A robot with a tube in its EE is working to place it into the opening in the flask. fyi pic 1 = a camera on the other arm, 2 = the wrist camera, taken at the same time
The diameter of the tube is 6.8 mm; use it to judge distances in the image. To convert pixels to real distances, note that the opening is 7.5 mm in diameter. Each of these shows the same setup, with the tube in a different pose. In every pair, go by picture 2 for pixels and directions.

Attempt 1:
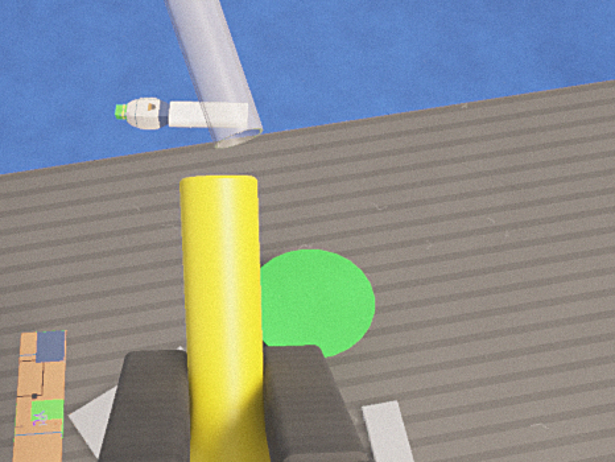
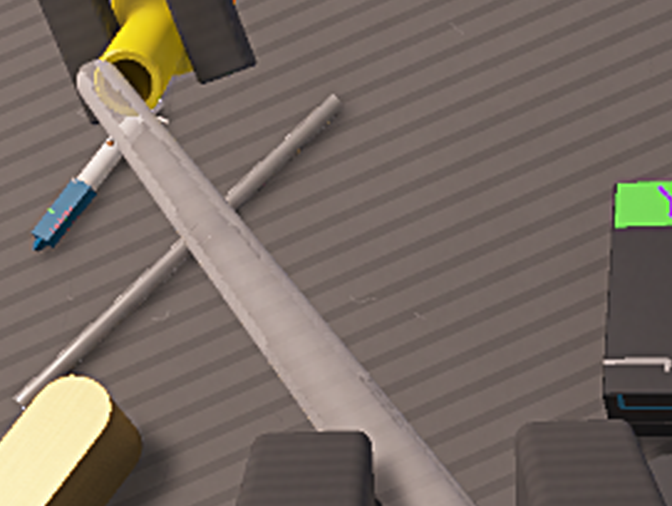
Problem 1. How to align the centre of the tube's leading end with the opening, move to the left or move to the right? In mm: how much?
right, 3.5 mm
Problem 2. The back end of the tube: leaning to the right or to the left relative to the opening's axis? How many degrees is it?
right, 18.6 deg
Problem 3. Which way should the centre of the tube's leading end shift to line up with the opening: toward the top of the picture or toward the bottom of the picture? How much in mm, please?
down, 1.3 mm
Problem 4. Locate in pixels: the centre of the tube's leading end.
(99, 82)
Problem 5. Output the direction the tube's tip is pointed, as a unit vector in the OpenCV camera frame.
[-0.39, -0.45, 0.80]

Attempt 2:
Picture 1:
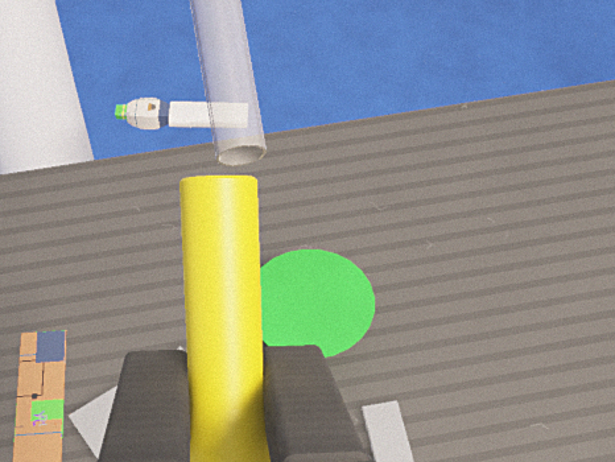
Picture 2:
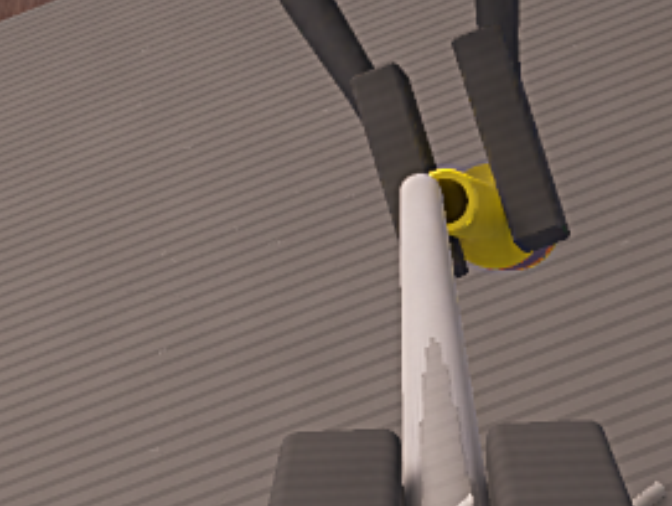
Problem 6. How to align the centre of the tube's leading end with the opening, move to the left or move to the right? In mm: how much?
right, 3.6 mm
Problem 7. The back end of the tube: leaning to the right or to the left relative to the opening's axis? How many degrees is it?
right, 11.7 deg
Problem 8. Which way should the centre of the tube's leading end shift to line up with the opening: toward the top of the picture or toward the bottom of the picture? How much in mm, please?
down, 0.9 mm
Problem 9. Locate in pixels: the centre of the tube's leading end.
(420, 194)
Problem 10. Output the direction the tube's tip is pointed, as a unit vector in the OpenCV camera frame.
[-0.08, -0.36, 0.93]

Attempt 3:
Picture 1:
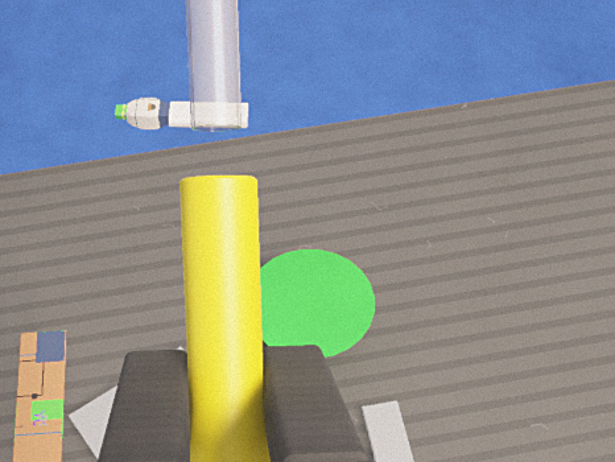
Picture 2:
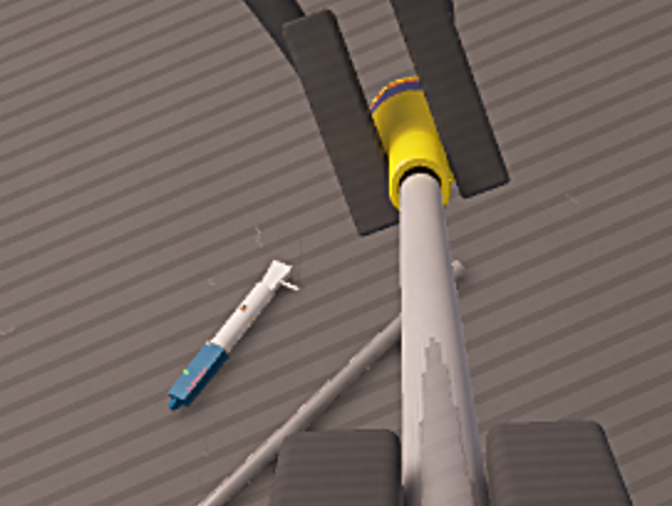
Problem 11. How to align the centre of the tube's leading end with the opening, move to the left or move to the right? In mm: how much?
0.0 mm
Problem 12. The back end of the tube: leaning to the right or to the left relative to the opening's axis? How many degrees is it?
0.0 deg
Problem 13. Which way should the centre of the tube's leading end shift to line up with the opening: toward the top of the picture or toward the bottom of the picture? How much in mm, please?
0.0 mm
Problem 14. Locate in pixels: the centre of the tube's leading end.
(420, 194)
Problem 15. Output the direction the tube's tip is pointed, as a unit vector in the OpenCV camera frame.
[-0.08, -0.36, 0.93]

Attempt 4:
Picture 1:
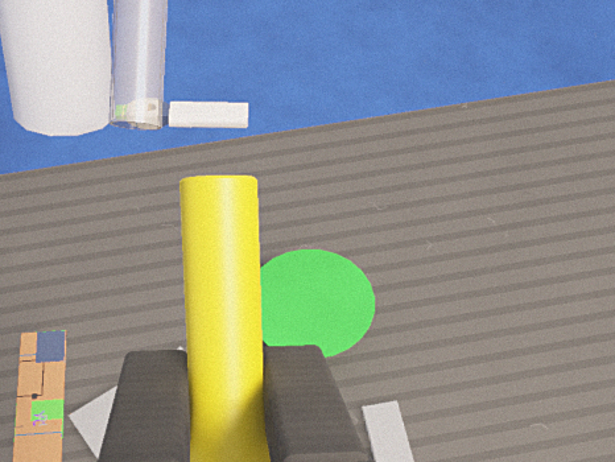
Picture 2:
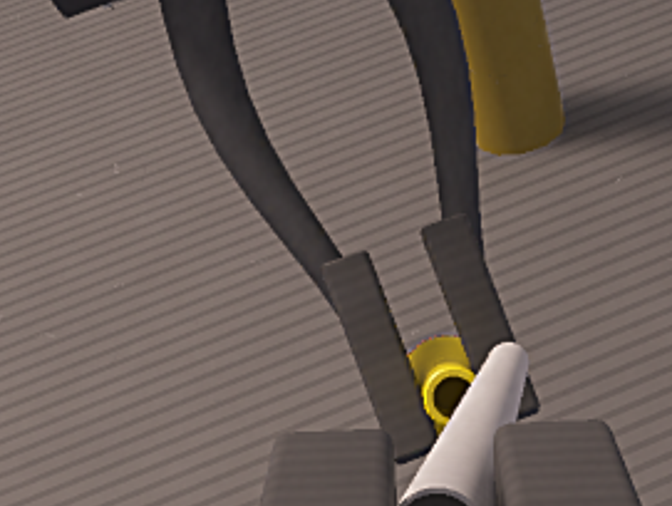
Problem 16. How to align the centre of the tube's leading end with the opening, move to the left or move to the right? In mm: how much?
left, 9.0 mm
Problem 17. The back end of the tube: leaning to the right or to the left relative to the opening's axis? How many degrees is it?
left, 5.0 deg
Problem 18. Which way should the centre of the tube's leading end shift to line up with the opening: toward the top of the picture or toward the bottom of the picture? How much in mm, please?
down, 6.1 mm
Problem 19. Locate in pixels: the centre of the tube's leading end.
(508, 362)
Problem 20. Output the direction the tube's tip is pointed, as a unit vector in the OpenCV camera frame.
[0.02, -0.17, 0.99]
